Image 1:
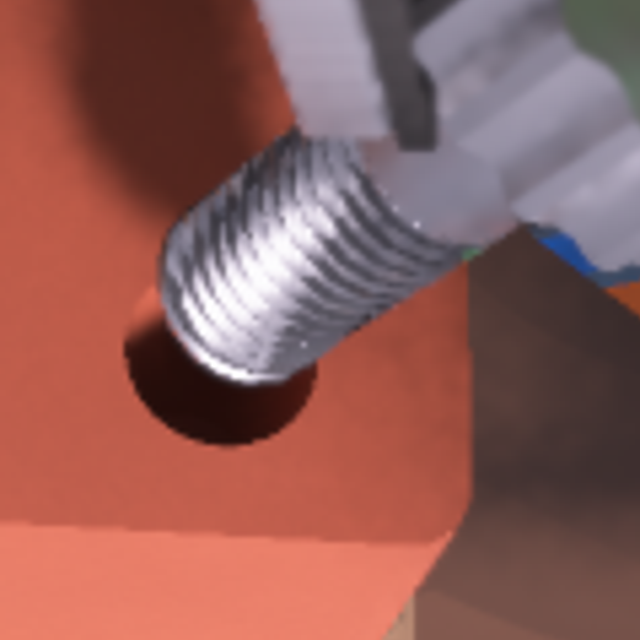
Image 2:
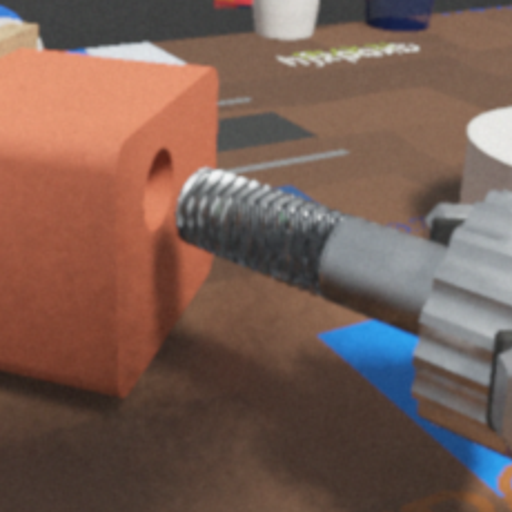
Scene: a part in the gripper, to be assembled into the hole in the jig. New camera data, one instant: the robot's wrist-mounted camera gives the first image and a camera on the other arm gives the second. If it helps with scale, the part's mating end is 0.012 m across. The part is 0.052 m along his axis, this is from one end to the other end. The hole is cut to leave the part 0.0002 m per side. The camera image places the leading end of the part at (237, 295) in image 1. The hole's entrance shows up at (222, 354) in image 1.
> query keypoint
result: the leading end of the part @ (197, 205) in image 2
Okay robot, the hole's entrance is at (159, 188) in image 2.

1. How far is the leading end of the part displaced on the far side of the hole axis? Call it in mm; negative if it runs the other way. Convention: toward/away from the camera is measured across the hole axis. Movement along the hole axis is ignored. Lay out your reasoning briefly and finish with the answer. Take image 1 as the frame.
Image 1: tip at (237, 295), hole at (222, 354)
Image 2: tip at (197, 205), hole at (159, 188)
Let g be the gap along the axis, d the offset away from image 1's camera, and s the offset to the right in image 1
s ≈ -0.2 mm
In image 1 it looks 3.8 mm out along the axis: 0.37 g + 0.93 d = 3.8
In image 2 it looks 5.9 mm out along the axis: 0.95 g + 0.05 d - 0.32 s = 5.9
Solving: g = 6.1 mm, d = 1.7 mm
Final answer: 1.7

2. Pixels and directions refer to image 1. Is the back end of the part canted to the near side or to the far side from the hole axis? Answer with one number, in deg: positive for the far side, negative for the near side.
7

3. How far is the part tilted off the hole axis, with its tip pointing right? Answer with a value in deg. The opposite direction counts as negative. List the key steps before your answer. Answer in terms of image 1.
Tip at (237, 295)
30 mm back along its center line: (501, 103)
If it were straight, that would be at (307, 73)
The difference has a component of 196.0 px right
At about 19.31 px/mm, that's 196.0 / 19.31 = 10.2 mm
Its back end leans asin(10.2 / 30) = 20° that way, so its tip points left
Final answer: -20
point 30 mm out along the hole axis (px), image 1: (286, 153)
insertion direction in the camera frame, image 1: [-0.28, 0.20, 0.94]
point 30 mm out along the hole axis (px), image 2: (363, 219)
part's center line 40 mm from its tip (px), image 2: (456, 301)
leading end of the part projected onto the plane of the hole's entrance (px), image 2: (158, 199)
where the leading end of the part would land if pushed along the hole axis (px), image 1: (225, 331)

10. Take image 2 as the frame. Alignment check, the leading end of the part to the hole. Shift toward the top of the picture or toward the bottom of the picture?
up

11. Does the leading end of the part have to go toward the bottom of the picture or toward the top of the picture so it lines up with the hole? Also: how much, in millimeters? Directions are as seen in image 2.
up, 1.5 mm

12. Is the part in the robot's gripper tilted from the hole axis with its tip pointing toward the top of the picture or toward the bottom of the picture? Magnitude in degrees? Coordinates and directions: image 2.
up, 9°

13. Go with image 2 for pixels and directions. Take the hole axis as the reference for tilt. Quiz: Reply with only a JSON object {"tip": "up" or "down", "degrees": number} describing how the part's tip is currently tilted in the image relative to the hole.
{"tip": "up", "degrees": 9}
